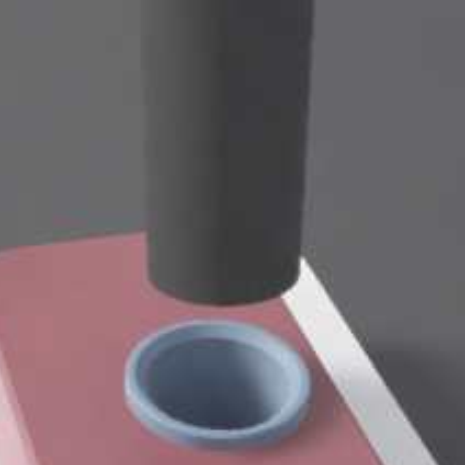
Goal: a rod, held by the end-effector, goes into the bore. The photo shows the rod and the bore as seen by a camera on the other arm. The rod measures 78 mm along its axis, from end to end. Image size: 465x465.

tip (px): (223, 271)
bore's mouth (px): (218, 374)
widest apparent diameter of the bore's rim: 147 px
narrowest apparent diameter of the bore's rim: 93 px
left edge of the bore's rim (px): (145, 367)
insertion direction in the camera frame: [-0.05, 0.69, 0.72]
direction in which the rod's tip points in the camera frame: [0.01, 0.80, 0.61]
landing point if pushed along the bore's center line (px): (213, 376)

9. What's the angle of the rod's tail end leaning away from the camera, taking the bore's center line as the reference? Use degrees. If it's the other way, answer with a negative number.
+8.7

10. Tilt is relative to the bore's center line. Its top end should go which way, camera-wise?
Toward the camera.

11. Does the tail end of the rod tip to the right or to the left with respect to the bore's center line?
left

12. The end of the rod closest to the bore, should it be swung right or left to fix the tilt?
It should be swung left.

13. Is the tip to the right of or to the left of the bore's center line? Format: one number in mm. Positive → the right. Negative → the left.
-0.8
